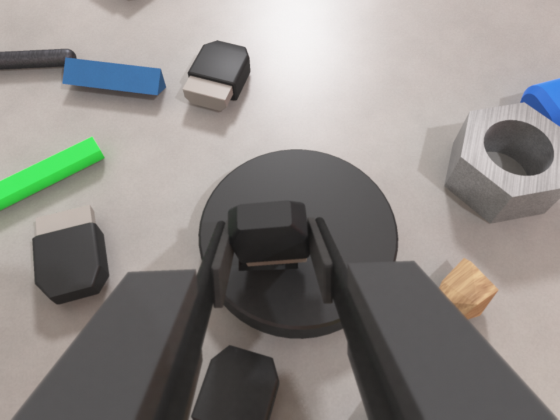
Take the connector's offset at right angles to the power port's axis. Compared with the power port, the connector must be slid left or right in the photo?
Left
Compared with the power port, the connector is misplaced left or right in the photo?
Right
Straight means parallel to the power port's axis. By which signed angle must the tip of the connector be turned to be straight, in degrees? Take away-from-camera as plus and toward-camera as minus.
-5°
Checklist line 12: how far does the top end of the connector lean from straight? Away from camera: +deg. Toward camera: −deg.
-5°
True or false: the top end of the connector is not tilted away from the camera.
True
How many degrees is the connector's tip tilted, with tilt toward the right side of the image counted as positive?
6°
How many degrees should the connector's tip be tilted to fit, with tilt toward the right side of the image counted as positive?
-6°
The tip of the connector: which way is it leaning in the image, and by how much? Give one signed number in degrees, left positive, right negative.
-6°
